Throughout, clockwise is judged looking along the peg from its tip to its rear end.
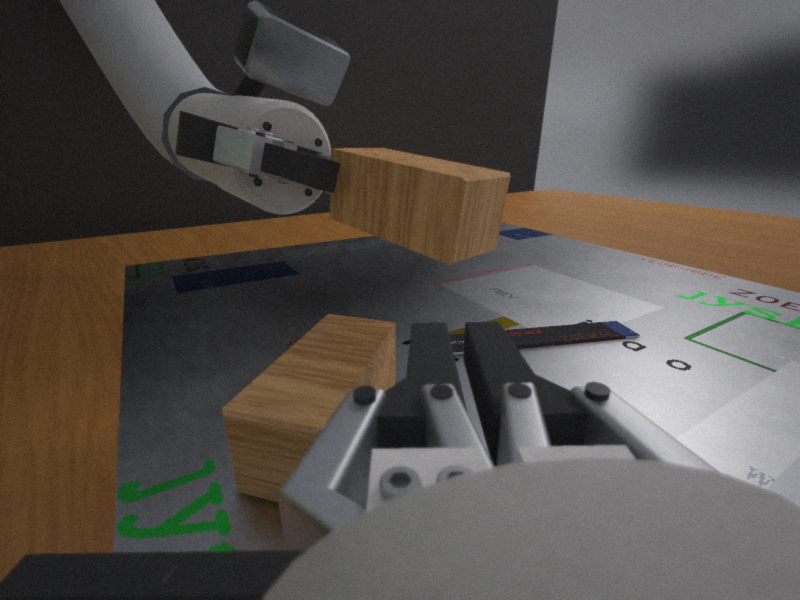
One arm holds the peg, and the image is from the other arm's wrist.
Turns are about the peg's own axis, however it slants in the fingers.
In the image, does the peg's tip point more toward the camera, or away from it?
toward
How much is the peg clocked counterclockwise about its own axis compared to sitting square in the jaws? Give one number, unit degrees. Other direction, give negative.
14
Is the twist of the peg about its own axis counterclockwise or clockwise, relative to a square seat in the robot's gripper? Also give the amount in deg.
counterclockwise, 14°
